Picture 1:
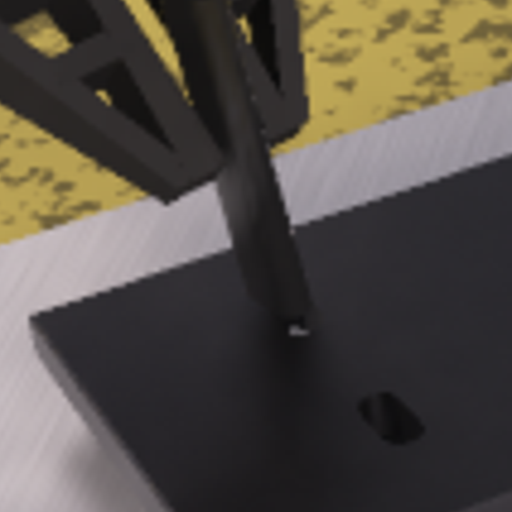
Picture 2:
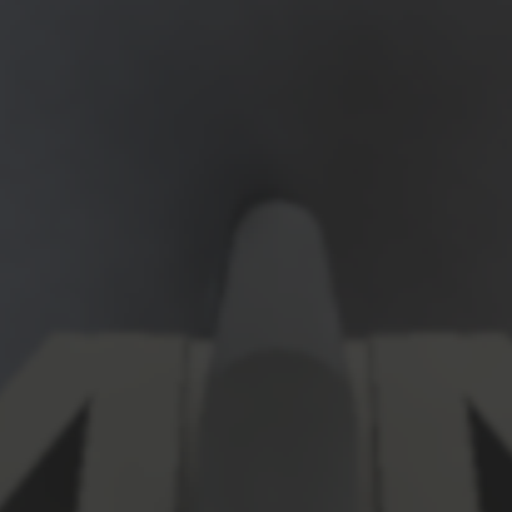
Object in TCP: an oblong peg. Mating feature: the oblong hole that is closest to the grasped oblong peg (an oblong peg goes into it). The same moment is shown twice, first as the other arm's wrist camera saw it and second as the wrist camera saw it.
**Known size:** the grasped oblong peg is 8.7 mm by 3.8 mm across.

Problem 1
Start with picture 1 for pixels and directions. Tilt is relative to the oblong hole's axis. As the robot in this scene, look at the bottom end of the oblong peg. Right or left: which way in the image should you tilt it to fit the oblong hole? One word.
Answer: left

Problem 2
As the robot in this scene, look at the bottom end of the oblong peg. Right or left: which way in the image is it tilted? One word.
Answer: right

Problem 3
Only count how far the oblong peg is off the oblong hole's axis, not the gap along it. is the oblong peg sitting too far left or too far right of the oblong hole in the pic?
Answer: too far left

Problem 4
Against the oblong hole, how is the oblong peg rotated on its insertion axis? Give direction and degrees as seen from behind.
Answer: Anticlockwise 11°

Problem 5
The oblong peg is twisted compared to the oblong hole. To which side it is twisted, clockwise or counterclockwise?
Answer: Counterclockwise

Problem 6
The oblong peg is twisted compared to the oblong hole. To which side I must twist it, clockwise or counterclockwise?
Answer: Clockwise
